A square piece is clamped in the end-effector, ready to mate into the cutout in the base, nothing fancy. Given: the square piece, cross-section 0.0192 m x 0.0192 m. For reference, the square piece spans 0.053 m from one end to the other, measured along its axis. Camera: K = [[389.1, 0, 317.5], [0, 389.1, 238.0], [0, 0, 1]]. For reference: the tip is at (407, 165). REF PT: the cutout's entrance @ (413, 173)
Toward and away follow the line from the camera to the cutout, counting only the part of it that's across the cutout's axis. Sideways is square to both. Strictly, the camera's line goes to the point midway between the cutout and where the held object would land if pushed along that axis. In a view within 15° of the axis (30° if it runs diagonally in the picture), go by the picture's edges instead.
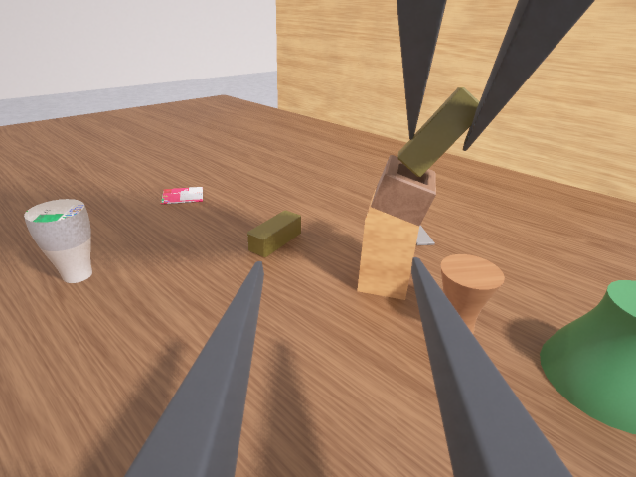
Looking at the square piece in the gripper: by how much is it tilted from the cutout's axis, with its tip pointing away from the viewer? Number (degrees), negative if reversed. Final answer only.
-10
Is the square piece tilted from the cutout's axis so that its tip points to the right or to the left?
Left
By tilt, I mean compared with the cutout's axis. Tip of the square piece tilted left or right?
Left
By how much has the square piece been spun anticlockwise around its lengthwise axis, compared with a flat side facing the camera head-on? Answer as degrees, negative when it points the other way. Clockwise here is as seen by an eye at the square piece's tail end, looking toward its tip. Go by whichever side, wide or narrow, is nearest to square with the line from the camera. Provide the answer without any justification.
7
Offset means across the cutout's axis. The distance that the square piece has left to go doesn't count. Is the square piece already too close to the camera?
Yes
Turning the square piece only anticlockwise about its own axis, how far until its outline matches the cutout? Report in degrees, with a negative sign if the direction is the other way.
3
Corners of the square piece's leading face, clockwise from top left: (398, 154), (417, 171), (418, 177), (397, 158)
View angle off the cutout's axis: 71°
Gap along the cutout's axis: 5.3 mm
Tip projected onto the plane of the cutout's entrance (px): (404, 172)
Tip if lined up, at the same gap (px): (416, 166)
